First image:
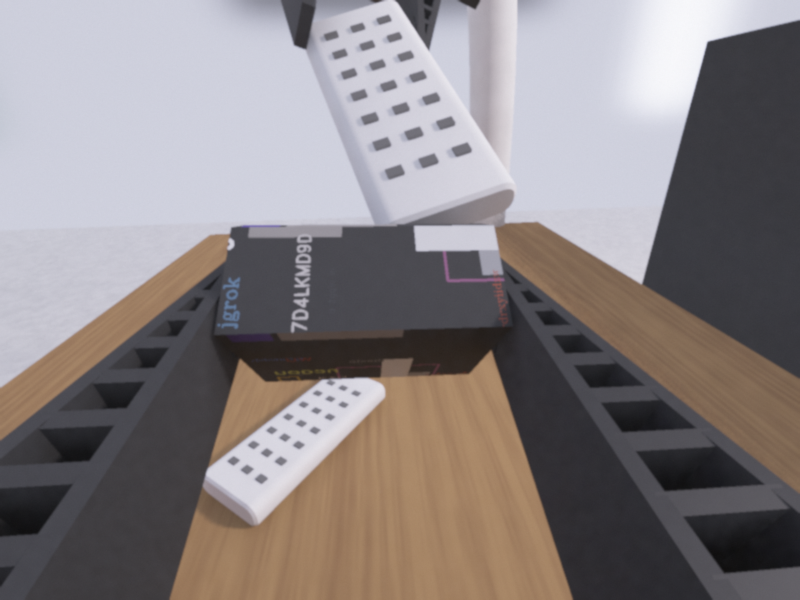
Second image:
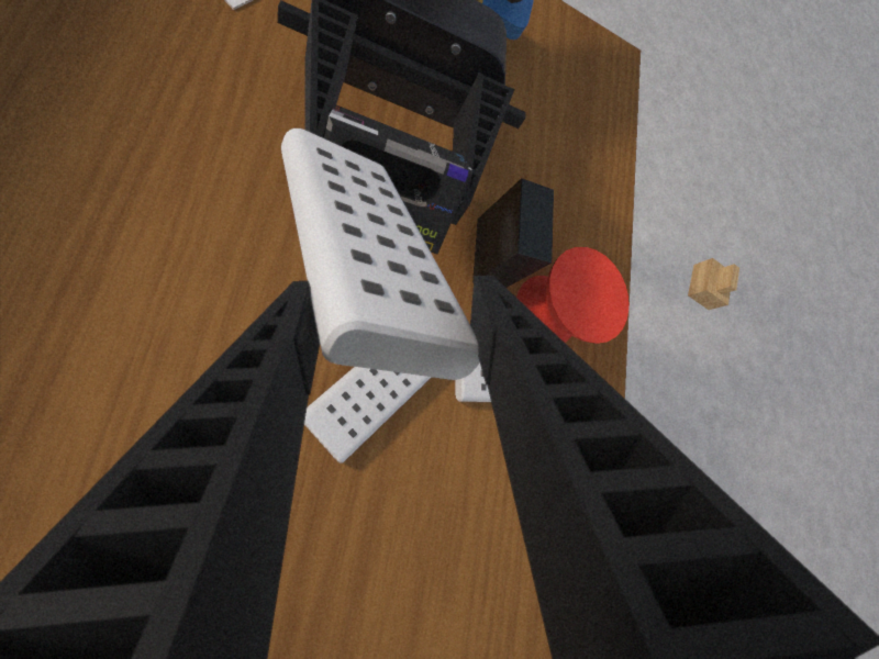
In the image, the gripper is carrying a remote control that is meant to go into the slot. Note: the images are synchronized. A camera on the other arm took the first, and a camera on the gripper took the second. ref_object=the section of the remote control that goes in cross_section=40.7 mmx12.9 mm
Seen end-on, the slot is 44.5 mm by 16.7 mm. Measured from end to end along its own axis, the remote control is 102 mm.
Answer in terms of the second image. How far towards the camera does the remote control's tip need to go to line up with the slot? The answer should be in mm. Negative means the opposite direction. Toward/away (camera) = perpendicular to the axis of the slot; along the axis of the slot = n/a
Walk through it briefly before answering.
The second image: tip at (336, 162), slot at (389, 175)
The first image: tip at (450, 219), slot at (375, 248)
Let g be the gap along the axis, d the offset away from the second image's camera, and s the offset to the right in the second image
s ≈ -21.1 mm
In the second image it looks -4.6 mm out along the axis: 0.29 g + 0.94 d + 0.19 s = -4.6
In the first image it looks 7.4 mm out along the axis: 0.84 g - 0.53 d + 0.09 s = 7.4
Solving: g = 8.9 mm, d = -3.4 mm
Answer: -3.4
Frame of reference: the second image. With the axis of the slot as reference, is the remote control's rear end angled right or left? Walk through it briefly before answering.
Tip at (336, 162)
50 mm back along its center line: (363, 232)
If it were straight, that would be at (320, 210)
The difference has a component of 44.9 px right
At about 3.48 px/mm, that's 44.9 / 3.48 = 12.9 mm
Its rear end leans asin(12.9 / 50) = 15° that way, so its tip points left
Answer: right
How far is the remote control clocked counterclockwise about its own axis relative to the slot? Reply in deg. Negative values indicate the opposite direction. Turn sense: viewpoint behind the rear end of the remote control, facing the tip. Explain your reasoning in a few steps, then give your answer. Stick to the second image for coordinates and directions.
Across its tip, its midline runs from (286, 140) to (380, 181)
Matched to the slot, that would run from (284, 148) to (383, 174)
So it's rolled about 9° clockwise
Answer: -9
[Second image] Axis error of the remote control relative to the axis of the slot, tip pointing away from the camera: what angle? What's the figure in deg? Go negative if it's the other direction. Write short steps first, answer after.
Tip at (336, 162)
50 mm back along its center line: (363, 232)
If it were straight, that would be at (320, 210)
The difference has a component of 16.5 px farther from the camera
At about 3.17 px/mm, that's 16.5 / 3.17 = 5.2 mm
Its rear end leans asin(5.2 / 50) = 6° that way, so its tip points closer to the camera
Answer: -6
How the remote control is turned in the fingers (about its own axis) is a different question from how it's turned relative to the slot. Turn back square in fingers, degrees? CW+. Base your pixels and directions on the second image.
-30°
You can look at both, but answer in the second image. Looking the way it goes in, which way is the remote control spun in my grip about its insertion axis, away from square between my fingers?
Clockwise
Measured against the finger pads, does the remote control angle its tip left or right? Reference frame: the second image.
left
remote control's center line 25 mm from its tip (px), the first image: (419, 159)
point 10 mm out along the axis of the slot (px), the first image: (374, 217)
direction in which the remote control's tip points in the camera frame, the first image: [0.33, 0.84, -0.44]
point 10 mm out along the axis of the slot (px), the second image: (389, 182)
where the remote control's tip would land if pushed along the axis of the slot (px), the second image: (338, 155)
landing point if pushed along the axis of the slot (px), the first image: (454, 246)
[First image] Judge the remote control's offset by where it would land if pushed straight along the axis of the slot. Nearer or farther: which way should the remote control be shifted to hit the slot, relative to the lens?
Nearer
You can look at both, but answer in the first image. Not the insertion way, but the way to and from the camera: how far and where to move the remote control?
2.9 mm closer to the camera
